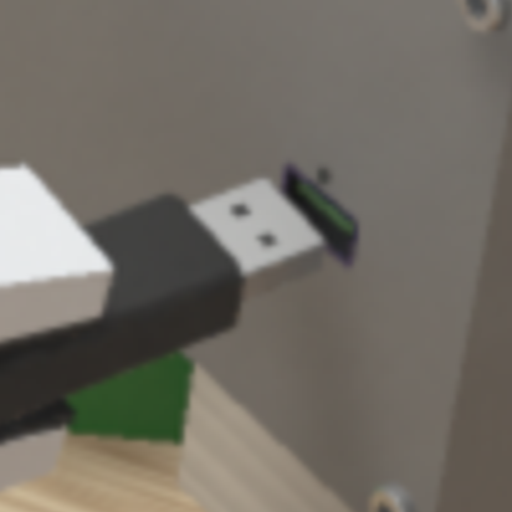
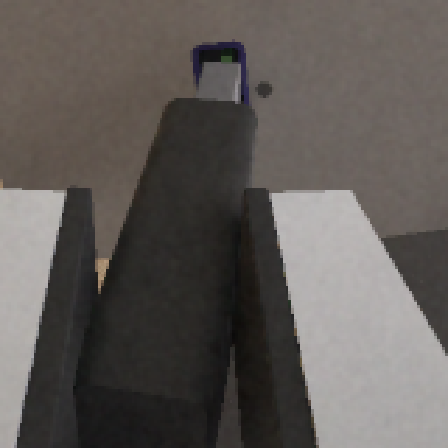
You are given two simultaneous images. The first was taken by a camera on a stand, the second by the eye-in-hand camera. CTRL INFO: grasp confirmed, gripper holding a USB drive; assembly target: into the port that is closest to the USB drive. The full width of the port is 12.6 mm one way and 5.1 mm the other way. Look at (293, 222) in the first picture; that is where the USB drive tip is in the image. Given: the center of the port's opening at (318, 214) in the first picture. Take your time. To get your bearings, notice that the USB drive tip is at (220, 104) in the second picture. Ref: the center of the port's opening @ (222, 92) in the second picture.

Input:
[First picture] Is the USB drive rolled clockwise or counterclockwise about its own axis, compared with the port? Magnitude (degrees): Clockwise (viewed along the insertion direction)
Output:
Clockwise, 7.2 deg
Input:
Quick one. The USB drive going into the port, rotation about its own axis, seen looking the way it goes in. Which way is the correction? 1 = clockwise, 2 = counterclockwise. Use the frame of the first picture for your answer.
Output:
2
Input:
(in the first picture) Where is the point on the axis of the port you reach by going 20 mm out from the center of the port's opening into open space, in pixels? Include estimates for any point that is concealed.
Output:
(170, 258)
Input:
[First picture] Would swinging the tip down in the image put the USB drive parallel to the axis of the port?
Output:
Yes
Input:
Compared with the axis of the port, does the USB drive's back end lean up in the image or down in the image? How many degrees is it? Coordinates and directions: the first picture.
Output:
Down, 4.8 deg
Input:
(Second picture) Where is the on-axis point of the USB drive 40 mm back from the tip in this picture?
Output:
(164, 349)
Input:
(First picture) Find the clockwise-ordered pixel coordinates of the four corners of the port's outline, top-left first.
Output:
(288, 167), (355, 225), (348, 263), (282, 204)
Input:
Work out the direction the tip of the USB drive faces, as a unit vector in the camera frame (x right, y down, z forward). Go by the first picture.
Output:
[0.87, -0.32, 0.36]
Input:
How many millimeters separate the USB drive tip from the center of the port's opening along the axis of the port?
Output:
3 mm
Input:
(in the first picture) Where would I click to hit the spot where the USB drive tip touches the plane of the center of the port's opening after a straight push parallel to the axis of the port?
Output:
(317, 215)
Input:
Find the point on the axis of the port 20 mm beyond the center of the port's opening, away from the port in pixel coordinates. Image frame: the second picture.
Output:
(223, 183)
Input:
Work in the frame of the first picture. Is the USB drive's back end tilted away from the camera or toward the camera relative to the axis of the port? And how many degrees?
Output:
Away, 4.3 deg
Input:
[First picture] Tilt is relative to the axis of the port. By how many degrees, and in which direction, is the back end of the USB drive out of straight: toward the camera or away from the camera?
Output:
4.3°, away from the camera
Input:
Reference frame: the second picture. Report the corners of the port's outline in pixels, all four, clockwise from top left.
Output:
(197, 50), (238, 46), (246, 132), (207, 135)
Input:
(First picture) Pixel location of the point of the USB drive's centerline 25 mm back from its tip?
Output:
(106, 298)
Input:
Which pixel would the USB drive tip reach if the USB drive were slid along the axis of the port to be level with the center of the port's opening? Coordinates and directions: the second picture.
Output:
(220, 92)
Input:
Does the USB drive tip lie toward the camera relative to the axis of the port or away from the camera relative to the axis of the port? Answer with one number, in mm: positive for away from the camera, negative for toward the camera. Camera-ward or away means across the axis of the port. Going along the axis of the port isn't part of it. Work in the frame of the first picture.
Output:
0
